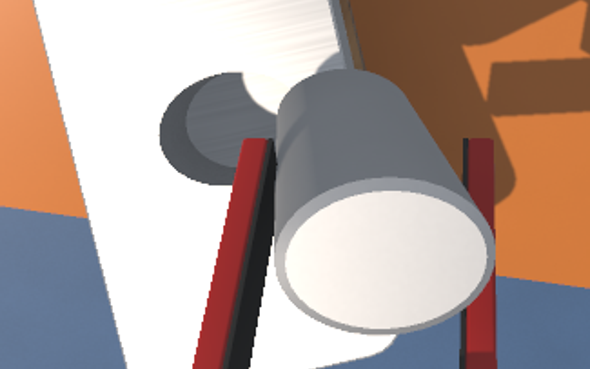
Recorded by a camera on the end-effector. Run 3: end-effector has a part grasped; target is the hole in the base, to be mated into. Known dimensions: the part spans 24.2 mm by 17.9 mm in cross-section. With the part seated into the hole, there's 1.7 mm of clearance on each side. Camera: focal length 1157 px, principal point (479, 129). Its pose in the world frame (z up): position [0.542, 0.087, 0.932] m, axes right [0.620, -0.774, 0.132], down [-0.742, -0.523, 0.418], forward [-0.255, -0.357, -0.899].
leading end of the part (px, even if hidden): (344, 116)
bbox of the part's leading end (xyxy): [284, 74, 404, 158]
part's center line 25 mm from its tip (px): (353, 144)
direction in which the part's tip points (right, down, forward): [-0.17, -0.19, 0.97]
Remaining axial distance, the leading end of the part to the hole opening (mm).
Can't tell exactly when looking along the axis: about 0 to 18 mm. A side view would settle it.
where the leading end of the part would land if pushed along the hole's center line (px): (347, 113)
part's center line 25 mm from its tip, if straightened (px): (336, 129)
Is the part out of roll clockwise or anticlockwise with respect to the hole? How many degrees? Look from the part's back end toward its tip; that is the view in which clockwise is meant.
clockwise, 12.4°
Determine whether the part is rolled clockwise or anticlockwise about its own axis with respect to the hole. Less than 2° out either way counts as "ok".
clockwise
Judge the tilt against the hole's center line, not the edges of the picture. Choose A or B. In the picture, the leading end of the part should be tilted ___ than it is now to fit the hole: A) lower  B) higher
A
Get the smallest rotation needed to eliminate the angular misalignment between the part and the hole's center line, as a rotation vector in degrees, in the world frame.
[-8, 1, 2]
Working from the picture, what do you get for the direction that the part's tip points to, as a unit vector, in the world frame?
[-0.21, -0.12, -0.97]
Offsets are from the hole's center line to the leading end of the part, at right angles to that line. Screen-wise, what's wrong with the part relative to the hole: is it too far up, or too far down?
It's too far up on the screen.
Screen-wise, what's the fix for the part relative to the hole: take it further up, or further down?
Take it further down on the screen.
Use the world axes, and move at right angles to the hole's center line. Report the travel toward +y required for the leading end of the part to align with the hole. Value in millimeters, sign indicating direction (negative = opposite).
15.3
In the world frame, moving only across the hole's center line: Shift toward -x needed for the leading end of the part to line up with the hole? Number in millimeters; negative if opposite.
15.1
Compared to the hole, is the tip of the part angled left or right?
Left.
